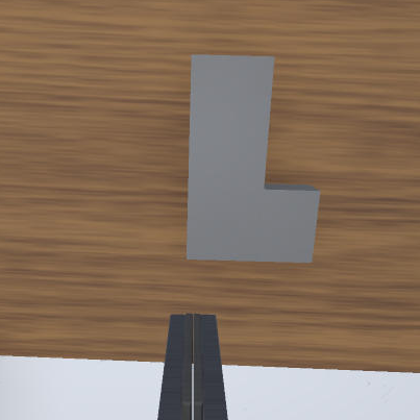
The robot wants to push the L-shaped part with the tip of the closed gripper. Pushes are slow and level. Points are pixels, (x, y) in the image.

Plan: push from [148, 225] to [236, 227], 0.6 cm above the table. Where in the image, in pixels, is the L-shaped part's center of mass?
[239, 177]

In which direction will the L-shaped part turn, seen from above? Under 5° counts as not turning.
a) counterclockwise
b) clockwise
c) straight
a
